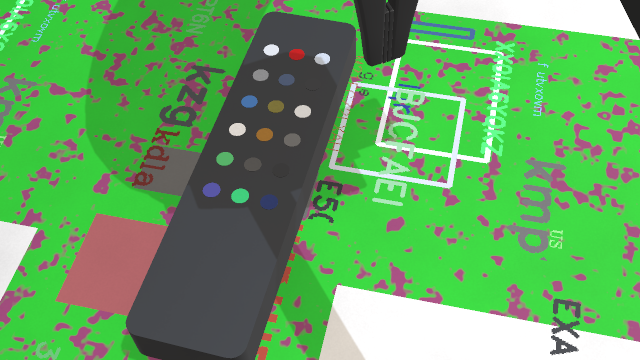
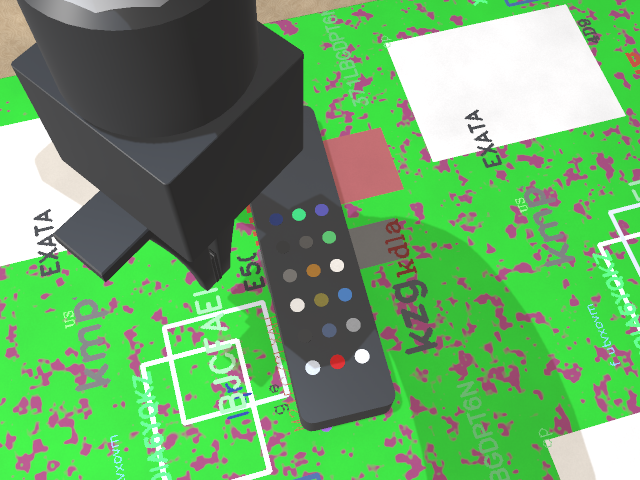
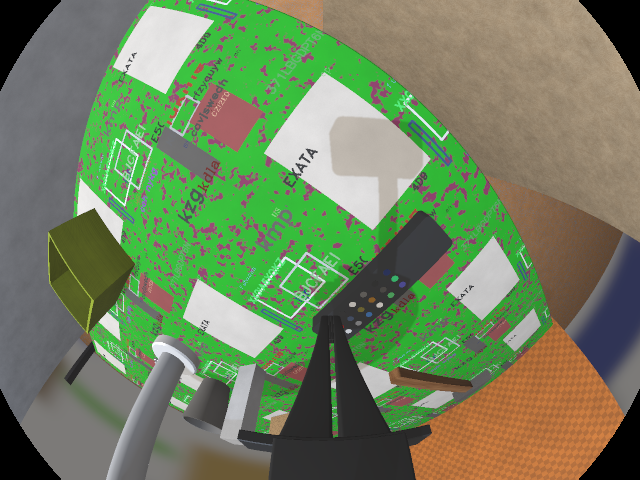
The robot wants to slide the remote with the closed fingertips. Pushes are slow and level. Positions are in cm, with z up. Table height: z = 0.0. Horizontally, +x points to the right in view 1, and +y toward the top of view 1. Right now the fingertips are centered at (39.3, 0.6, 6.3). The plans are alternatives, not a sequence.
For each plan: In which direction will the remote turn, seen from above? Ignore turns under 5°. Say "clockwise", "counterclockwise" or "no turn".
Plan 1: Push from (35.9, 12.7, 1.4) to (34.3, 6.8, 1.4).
no turn
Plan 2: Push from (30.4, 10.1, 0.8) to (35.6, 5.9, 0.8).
clockwise
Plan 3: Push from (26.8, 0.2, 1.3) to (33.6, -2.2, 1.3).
counterclockwise
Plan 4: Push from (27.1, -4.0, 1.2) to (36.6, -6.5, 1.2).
counterclockwise
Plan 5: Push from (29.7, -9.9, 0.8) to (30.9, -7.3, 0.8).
no turn
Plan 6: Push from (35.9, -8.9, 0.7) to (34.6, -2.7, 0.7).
clockwise
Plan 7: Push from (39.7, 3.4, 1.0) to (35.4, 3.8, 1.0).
counterclockwise
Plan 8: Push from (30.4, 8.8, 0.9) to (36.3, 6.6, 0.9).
clockwise
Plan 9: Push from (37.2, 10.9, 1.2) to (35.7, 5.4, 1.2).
no turn
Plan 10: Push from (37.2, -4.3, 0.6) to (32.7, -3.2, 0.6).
clockwise
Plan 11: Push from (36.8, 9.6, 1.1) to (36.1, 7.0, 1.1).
no turn
